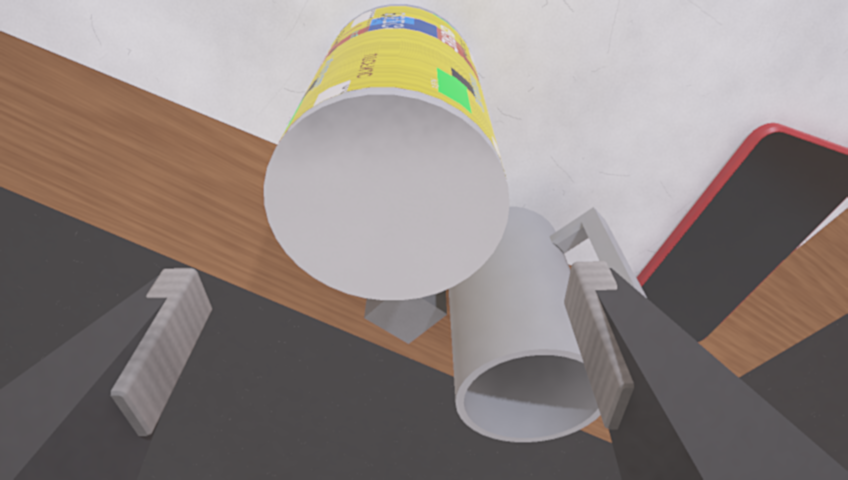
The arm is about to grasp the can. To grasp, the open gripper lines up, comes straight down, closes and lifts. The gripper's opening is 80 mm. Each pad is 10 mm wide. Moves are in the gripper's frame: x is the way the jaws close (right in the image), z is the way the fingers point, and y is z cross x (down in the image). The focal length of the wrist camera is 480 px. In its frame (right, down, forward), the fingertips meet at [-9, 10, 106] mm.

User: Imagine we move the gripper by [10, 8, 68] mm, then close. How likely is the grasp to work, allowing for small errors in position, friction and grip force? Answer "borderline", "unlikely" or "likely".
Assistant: unlikely
